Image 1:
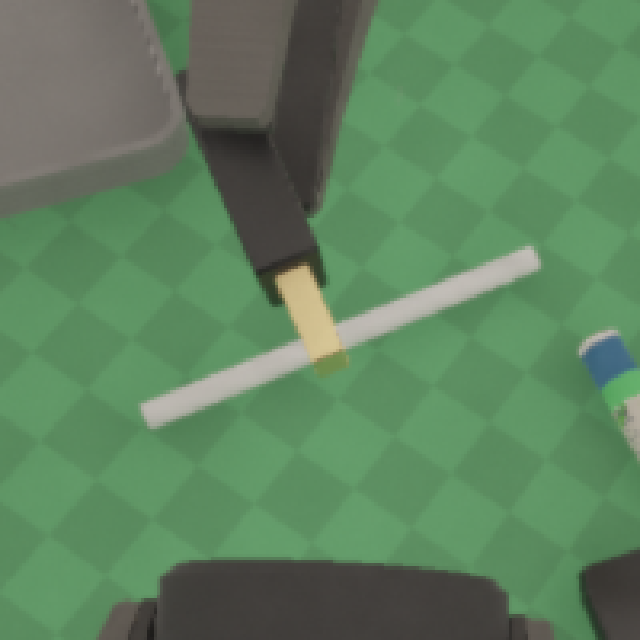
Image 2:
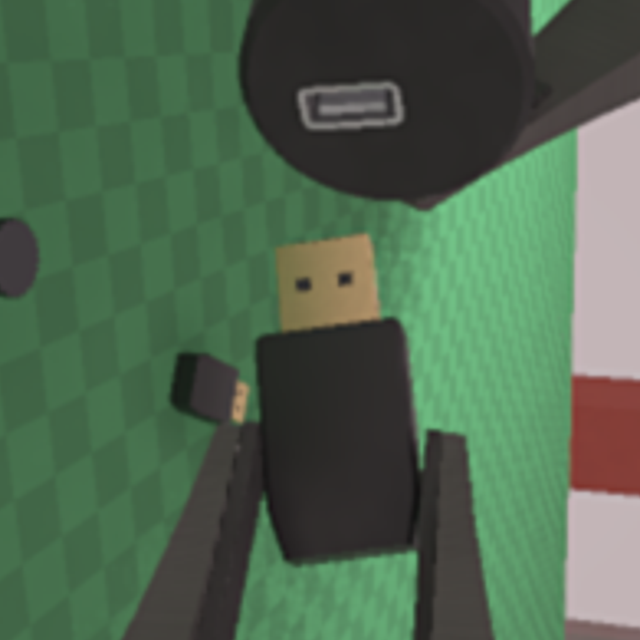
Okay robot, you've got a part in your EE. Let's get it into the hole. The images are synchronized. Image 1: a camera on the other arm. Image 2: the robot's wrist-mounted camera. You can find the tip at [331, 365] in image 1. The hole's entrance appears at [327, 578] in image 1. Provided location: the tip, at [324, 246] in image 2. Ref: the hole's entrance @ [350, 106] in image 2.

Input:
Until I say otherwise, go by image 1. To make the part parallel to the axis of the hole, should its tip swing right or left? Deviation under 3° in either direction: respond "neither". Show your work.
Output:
Tip at [331, 365]
30 mm back along its center line: [240, 155]
If it were straight, that would be at [343, 147]
The difference has a component of 102.5 px left
At about 7.63 px/mm, that's 102.5 / 7.63 = 13.4 mm
Its rear end leans asin(13.4 / 30) = 27° that way, so its tip points right
So: Left
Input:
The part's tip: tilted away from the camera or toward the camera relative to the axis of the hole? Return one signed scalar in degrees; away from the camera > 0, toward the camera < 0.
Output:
3
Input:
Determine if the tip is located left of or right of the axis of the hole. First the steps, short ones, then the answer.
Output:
Tip at [331, 365], hole at [327, 578]
Gap along the axis ≈ 28.1 mm
Pushed straight in, it lands at [319, 578]
Its miss has a component of 7.8 px left
Scale that way ≈ 7.88 px/mm
Offset = 7.8 / 7.88 = 1.0 mm
So: Left
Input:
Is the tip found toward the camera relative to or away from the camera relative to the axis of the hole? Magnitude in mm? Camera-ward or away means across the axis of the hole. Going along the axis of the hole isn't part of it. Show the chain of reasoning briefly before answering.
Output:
Image 1: tip at [331, 365], hole at [327, 578]
Image 2: tip at [324, 246], hole at [350, 106]
Let g be the gap along the axis, d the offset away from image 1's camera, and s the offset to the right in image 1
s ≈ -1.0 mm
In image 1 it looks 27.9 mm out along the axis: 1.0 g - 0.08 d = 27.9
In image 2 it looks -1.0 mm across the axis (right is positive): -0.93 d - 0.37 s = -1.0
Solving: g = 28.0 mm, d = 1.5 mm
So: 1.5 mm away
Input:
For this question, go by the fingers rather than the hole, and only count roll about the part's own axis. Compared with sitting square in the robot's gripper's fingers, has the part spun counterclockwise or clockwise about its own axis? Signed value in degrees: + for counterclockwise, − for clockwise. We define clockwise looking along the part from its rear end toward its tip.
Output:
6
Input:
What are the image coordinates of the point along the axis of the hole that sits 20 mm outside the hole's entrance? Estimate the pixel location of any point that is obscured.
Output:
[336, 424]
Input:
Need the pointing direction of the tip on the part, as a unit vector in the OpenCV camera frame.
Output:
[0.40, 0.92, 0.00]
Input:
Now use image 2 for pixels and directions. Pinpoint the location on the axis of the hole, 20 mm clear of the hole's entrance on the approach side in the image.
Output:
[338, 197]
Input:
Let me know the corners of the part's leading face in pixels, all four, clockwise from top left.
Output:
[273, 246], [367, 232], [372, 246], [281, 259]
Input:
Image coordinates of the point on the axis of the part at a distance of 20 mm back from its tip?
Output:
[337, 397]
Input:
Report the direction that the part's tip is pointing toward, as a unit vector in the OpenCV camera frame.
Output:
[-0.11, -0.96, 0.27]
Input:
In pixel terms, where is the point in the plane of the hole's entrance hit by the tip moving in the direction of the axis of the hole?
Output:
[342, 113]
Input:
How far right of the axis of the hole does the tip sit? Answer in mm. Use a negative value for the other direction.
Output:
-1.0
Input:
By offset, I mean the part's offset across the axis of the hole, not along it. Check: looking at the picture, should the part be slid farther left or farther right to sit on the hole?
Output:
Farther right
